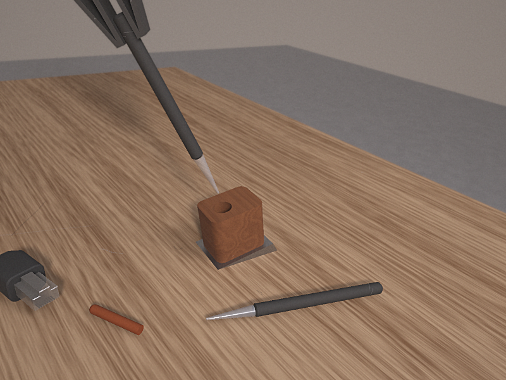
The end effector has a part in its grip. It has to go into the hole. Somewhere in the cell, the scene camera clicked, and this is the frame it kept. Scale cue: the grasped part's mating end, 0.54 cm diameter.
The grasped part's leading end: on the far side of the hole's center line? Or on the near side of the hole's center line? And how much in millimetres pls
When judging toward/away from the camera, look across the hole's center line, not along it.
2.8 mm to the near side
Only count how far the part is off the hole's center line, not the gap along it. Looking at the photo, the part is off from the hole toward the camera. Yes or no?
Yes
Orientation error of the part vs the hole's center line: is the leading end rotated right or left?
Right
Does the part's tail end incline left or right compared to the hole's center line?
Left
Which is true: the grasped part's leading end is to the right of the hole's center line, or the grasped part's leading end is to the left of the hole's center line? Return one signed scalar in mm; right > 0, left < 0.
-1.2
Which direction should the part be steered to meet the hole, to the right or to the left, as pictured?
It should be steered to the right.
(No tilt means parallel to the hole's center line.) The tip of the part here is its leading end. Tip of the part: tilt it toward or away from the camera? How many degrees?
Away, 3°
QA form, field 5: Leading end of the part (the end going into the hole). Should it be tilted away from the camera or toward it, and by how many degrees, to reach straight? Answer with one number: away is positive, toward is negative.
3°
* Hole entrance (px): (222, 207)
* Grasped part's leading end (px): (218, 192)
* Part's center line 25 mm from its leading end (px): (195, 152)
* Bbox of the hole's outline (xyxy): [212, 201, 231, 213]
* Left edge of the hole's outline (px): (212, 208)
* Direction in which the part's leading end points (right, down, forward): [0.38, 0.77, 0.51]
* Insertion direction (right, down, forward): [0.06, 0.83, 0.56]
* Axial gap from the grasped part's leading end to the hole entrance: 11.2 mm
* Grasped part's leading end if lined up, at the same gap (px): (220, 189)
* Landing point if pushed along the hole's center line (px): (220, 210)
